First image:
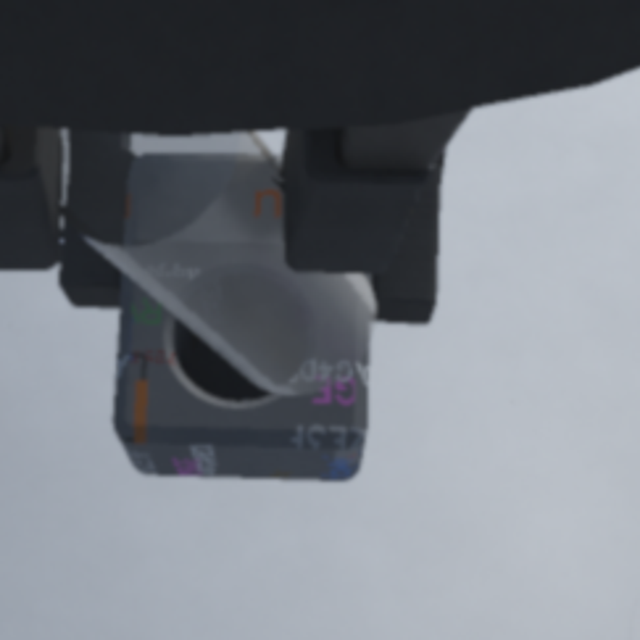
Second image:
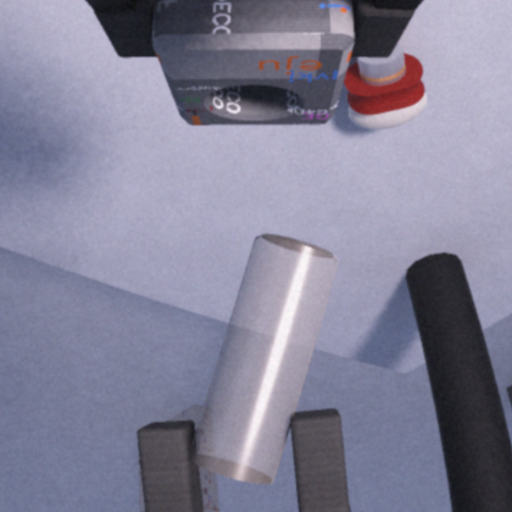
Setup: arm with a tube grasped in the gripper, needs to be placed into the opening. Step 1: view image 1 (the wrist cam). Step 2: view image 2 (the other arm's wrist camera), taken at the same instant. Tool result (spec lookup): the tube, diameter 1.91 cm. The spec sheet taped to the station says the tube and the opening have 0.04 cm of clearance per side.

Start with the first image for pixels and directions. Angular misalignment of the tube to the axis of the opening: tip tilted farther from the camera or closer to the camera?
Closer

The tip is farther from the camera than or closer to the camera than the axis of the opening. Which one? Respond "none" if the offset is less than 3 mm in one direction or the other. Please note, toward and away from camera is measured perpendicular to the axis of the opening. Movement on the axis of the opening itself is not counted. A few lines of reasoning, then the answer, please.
The first image: tip at (302, 323), opening at (239, 334)
The second image: tip at (297, 246), opening at (254, 104)
Let g be the gap along the axis, d the offset away from the first image's camera, and s the offset to the right in the first image
s ≈ 8.5 mm
In the first image it looks 0.3 mm out along the axis: 0.31 g + 0.95 d - 0.06 s = 0.3
In the second image it looks 30.9 mm out along the axis: 0.94 g - 0.35 d - 0.05 s = 30.9
Solving: g = 30.0 mm, d = -8.9 mm
Final answer: Closer

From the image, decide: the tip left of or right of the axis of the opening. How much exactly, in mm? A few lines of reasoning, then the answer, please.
Tip at (302, 323), opening at (239, 334)
Gap along the axis ≈ 30.1 mm
Pushed straight in, it lands at (302, 389)
Its miss has a component of 58.6 px right
Scale that way ≈ 6.94 px/mm
Offset = 58.6 / 6.94 = 8.4 mm
Final answer: Right, 8.4 mm

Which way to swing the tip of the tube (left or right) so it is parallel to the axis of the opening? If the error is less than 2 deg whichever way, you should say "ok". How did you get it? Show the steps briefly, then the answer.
Tip at (302, 323)
50 mm back along its center line: (145, 154)
If it were straight, that would be at (301, 149)
The difference has a component of 157.0 px left
At about 10.98 px/mm, that's 157.0 / 10.98 = 14.3 mm
Its rear end leans asin(14.3 / 50) = 17° that way, so its tip points right
Final answer: Left
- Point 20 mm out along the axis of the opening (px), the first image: (233, 287)
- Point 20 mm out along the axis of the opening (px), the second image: (254, 193)
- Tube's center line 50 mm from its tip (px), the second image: (231, 465)
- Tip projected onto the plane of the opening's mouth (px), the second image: (295, 116)
